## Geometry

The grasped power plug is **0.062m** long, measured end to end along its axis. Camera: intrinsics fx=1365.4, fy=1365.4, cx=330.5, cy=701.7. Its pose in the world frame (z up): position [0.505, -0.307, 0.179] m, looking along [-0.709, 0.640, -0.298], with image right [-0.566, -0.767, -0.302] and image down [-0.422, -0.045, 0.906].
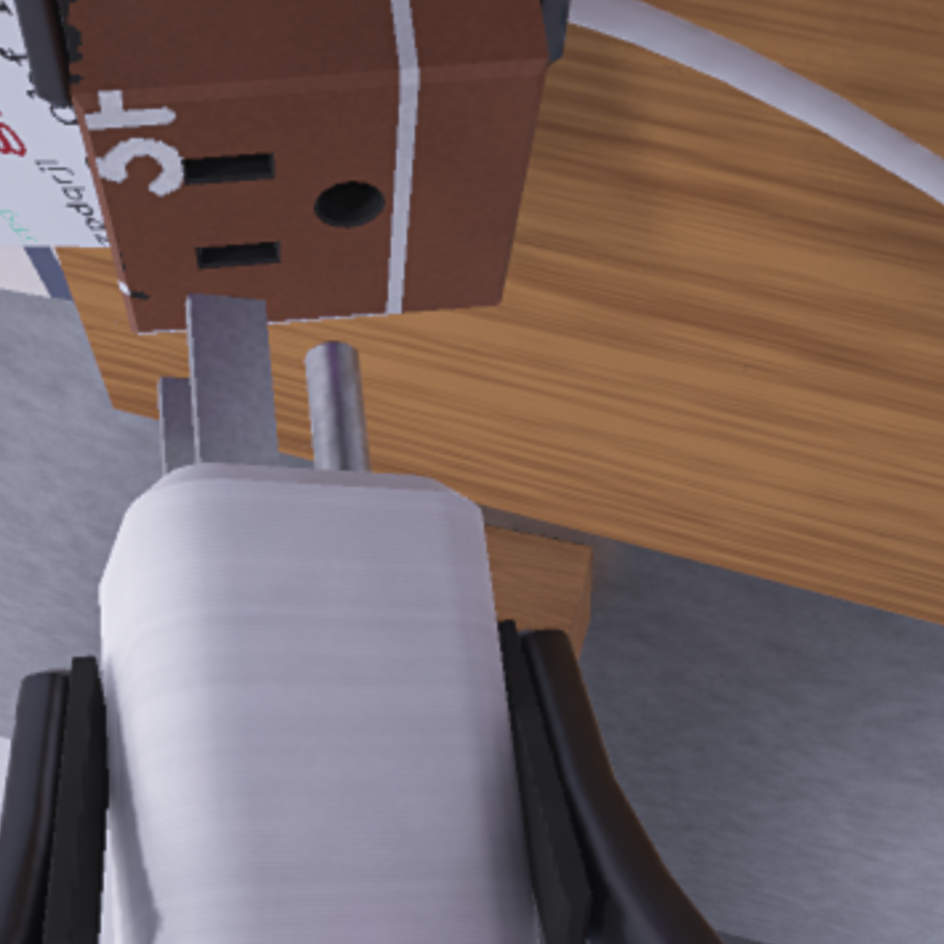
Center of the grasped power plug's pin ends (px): (266, 346)
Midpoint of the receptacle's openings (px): (287, 210)
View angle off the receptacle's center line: 53 degrees
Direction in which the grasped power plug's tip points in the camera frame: [-0.09, -0.95, 0.30]
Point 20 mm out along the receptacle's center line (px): (305, 396)
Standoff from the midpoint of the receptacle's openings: 18 mm
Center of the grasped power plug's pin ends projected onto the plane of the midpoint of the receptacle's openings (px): (251, 169)
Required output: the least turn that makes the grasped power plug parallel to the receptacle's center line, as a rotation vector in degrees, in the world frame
[0, 0, 0]
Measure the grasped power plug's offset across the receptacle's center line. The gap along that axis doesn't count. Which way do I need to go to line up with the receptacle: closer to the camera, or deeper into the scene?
Deeper into the scene.
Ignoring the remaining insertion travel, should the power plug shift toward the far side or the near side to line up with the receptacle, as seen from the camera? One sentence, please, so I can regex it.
It should shift toward the far side.
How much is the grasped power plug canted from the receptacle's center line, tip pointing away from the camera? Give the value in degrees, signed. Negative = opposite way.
0
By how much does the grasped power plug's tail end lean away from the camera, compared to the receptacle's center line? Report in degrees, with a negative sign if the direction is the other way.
0
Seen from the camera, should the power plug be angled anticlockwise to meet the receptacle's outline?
Yes
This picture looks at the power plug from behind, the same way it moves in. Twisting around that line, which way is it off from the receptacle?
Clockwise.
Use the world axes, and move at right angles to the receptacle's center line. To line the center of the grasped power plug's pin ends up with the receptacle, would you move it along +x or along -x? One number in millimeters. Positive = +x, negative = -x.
-7
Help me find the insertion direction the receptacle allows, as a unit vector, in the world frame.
[0.24, 0.30, -0.92]
